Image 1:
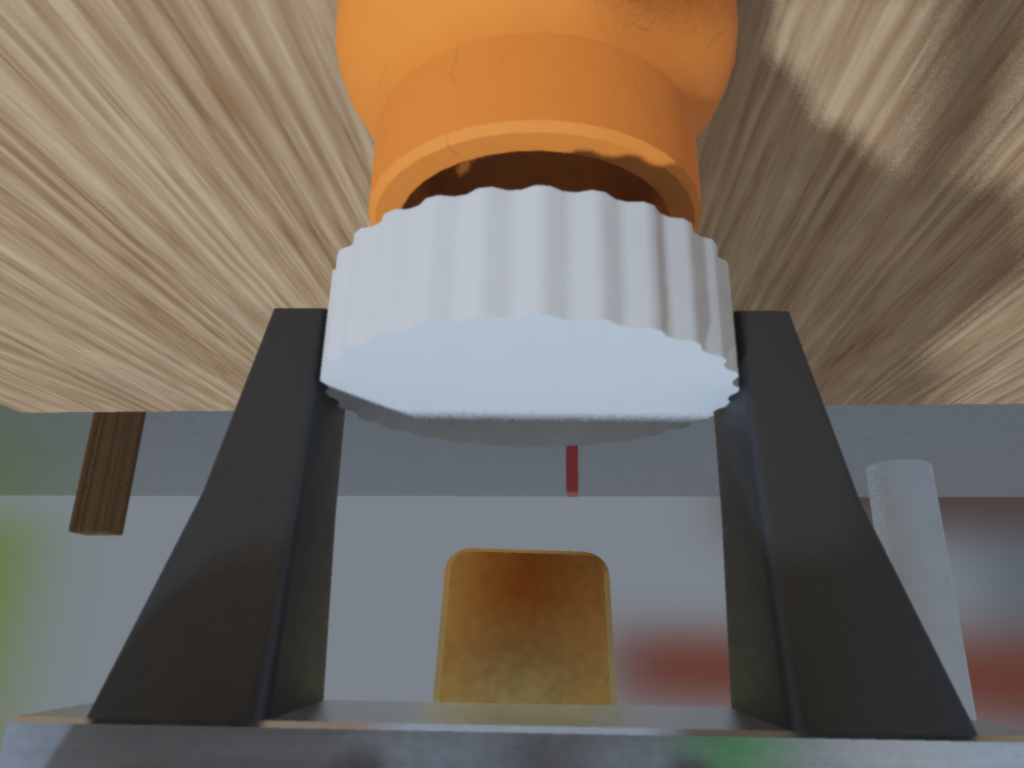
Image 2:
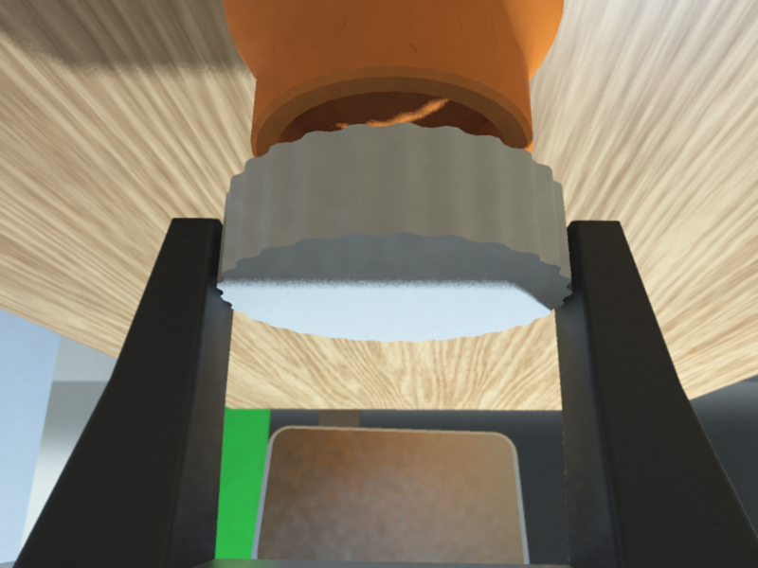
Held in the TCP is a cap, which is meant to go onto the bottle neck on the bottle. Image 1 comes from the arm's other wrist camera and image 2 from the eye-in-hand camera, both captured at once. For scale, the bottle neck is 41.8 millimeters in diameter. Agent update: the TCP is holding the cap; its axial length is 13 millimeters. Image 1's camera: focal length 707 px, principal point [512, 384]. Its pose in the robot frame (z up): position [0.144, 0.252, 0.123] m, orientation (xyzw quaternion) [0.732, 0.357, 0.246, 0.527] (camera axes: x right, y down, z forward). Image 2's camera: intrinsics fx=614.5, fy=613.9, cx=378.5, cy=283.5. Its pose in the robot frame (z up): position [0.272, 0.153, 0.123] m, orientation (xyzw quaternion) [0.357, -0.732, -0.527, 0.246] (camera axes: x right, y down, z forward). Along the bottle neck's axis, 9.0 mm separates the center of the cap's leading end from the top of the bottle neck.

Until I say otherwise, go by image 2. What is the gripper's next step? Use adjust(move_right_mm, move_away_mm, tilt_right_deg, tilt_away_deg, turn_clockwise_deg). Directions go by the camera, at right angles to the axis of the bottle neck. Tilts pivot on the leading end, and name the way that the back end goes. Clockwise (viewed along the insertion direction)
adjust(-0.5, 0.0, 0, 0, 0)
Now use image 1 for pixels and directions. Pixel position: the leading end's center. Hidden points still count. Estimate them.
[529, 298]
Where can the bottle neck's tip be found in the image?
[533, 235]
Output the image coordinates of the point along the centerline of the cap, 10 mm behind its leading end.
[528, 374]
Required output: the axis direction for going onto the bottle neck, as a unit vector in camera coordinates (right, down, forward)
[0.02, -0.95, 0.32]
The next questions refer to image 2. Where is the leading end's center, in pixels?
[393, 215]
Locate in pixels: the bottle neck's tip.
[391, 161]
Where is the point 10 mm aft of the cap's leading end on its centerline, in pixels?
[393, 280]
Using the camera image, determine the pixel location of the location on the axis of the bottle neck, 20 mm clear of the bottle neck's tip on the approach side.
[389, 287]
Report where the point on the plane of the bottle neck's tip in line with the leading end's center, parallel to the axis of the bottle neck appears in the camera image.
[394, 161]
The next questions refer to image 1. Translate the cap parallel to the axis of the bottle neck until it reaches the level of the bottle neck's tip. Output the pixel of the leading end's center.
[530, 235]
